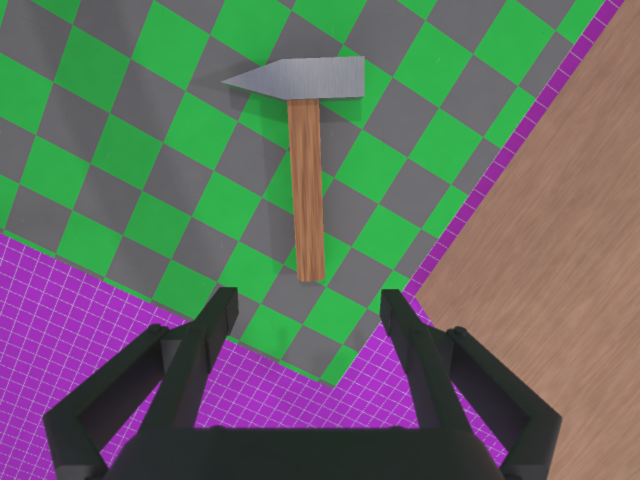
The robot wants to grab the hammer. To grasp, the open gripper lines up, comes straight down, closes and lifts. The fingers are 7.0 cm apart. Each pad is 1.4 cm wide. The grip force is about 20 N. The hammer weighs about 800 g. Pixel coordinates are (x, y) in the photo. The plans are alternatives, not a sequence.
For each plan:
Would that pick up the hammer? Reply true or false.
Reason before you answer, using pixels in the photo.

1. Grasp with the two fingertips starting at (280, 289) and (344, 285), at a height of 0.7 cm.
Way in: clear.
Between the pads: nothing. They close 0.7 cm to the side of it.
Answer: false

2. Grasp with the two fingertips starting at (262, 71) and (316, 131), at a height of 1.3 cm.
Way in: a finger hits the hammer at (258, 67).
Answer: false
